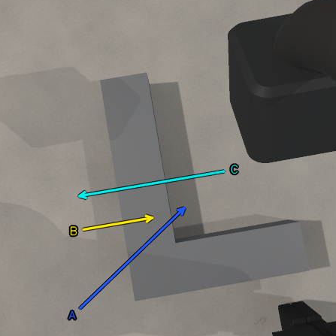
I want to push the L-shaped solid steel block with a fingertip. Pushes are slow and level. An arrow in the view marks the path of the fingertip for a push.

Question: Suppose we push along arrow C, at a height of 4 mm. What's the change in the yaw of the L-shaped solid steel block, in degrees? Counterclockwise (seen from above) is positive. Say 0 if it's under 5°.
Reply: 19
